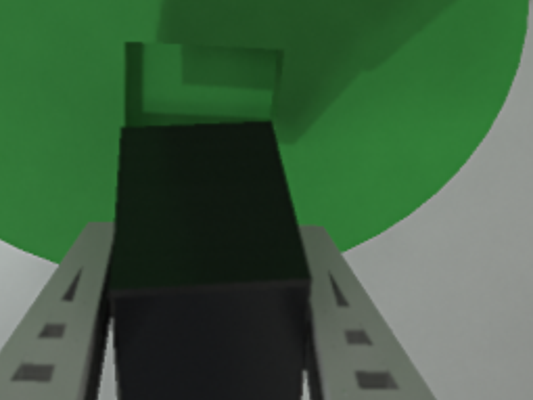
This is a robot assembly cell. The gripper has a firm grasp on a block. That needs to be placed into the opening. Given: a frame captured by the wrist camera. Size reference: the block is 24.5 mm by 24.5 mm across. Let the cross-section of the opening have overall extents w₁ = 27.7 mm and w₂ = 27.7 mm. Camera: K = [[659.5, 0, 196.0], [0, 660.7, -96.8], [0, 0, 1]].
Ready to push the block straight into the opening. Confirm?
Not yet. Swing the block's tail end 4.5 degrees left and 3.0 degrees away from the camera, pivoting on its leading end. Roll it 2.8 degrees clockwise, as seen from its tail end. Move the block 5.5 mm toward the camera. Then guide it straight in.
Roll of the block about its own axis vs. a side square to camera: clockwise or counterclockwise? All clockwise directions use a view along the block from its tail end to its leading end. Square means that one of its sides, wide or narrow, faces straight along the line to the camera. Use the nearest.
Clockwise
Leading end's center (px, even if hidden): (196, 181)
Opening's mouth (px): (200, 109)
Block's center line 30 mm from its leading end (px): (211, 358)
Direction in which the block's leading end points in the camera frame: [-0.06, -0.35, 0.93]
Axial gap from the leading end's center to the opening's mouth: 11.4 mm
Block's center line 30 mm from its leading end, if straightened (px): (192, 367)
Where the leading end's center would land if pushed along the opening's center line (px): (197, 132)
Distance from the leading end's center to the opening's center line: 5.5 mm
